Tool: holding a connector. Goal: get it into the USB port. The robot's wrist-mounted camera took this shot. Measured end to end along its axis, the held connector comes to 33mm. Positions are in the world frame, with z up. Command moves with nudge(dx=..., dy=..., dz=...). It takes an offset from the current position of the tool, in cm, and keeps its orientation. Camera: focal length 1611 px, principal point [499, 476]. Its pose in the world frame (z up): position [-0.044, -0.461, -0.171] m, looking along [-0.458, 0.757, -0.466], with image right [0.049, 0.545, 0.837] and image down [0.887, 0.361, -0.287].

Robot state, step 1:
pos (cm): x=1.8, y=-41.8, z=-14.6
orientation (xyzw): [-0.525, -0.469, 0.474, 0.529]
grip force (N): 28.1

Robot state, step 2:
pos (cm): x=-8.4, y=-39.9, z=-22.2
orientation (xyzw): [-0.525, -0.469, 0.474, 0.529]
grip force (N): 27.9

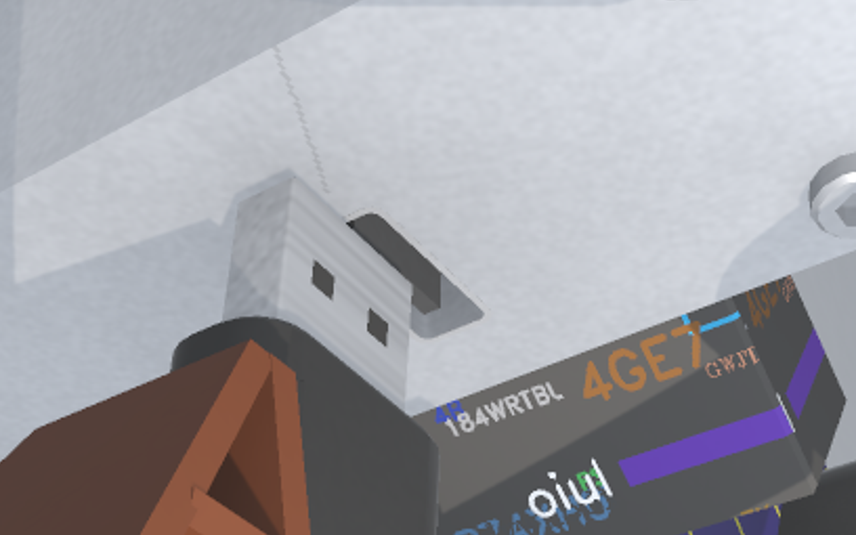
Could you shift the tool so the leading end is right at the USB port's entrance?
nudge(dx=-0.1, dy=0.7, dz=0.0)
